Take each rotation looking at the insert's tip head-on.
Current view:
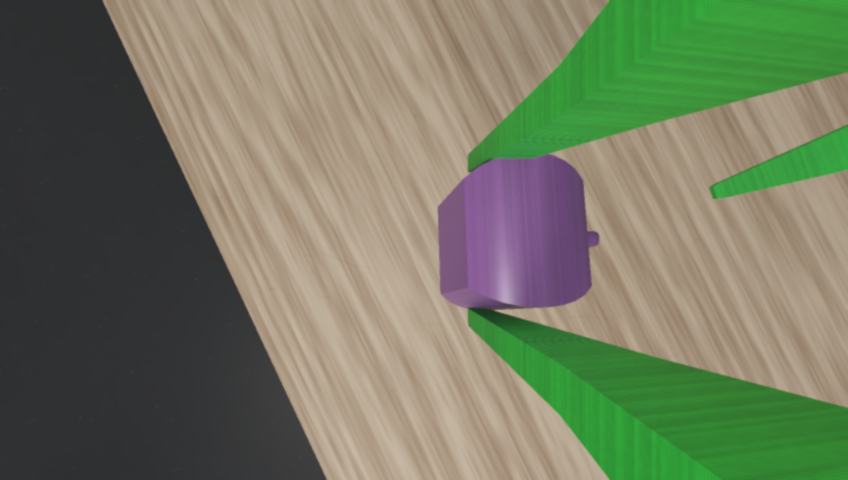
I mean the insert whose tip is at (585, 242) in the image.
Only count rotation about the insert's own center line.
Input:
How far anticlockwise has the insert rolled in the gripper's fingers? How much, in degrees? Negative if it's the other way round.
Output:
-9
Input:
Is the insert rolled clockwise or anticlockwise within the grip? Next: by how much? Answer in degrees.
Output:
Clockwise, 9°
